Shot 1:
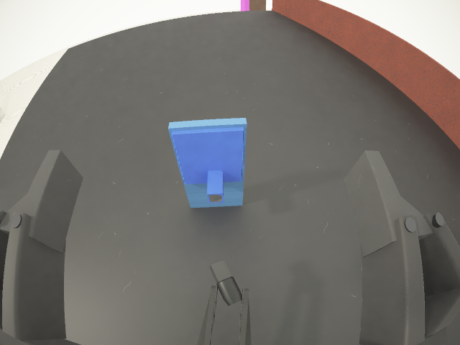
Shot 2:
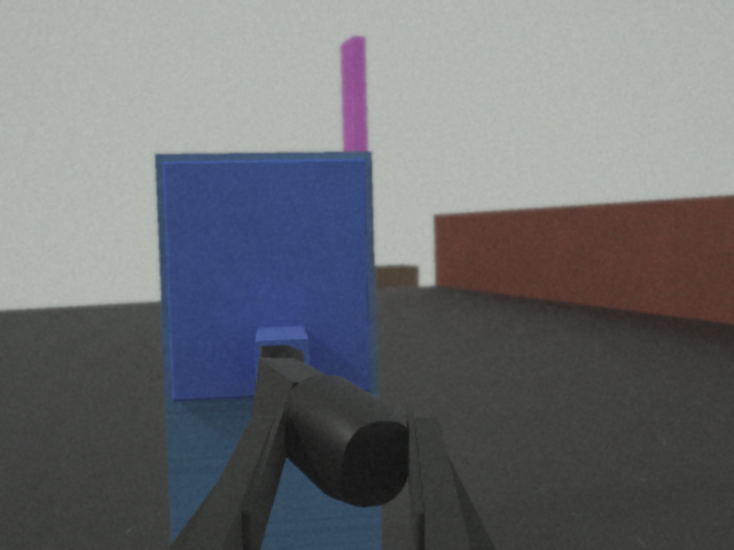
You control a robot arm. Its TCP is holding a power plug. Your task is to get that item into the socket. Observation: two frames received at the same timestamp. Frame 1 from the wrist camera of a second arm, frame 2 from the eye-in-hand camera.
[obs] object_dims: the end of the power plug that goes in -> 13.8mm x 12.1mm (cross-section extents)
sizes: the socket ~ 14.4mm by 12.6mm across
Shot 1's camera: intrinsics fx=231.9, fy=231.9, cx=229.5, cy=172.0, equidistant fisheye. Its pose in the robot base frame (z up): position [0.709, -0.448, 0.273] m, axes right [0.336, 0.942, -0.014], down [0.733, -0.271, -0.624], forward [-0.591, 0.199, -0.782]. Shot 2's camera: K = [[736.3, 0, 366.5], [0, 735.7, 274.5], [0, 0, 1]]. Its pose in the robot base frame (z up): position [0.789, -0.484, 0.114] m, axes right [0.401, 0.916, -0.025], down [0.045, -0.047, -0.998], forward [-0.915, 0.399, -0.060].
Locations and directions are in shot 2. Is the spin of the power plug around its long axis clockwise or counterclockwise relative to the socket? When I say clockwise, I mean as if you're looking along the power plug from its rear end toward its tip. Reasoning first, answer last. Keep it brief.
Across its tip, its midline runs from (278, 426) to (287, 357)
Matched to the socket, that would run from (283, 426) to (283, 357)
So it's rolled about 8° clockwise
=> clockwise
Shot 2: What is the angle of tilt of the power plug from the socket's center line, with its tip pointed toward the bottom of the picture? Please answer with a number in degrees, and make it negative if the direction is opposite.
-6
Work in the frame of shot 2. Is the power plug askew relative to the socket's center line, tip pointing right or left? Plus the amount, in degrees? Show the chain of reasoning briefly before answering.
Tip at (283, 392)
30 mm back along its center line: (356, 448)
If it were straight, that would be at (285, 434)
The difference has a component of 72.3 px right
At about 6.43 px/mm, that's 72.3 / 6.43 = 11.2 mm
Its rear end leans asin(11.2 / 30) = 22° that way, so its tip points left
=> 22 deg left
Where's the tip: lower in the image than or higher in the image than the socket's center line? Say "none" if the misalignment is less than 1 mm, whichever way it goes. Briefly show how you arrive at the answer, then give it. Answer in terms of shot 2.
Tip at (283, 392), socket at (282, 369)
Gap along the axis ≈ 70.0 mm
Pushed straight in, it lands at (280, 340)
Its miss has a component of 29.4 px toward the top of the picture
Scale that way ≈ 3.45 px/mm
Offset = 29.4 / 3.45 = 8.5 mm
=> higher
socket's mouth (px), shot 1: (215, 198)
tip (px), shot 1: (216, 263)
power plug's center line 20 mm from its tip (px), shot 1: (226, 284)
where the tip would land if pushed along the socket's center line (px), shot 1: (214, 193)
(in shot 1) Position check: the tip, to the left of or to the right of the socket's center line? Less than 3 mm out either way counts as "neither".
neither
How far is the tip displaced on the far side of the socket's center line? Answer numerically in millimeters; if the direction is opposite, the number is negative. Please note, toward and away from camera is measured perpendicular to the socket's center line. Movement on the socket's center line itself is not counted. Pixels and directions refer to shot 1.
-8.5
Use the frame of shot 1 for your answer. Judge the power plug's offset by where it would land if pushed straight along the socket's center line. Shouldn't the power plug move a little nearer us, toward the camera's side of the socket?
No
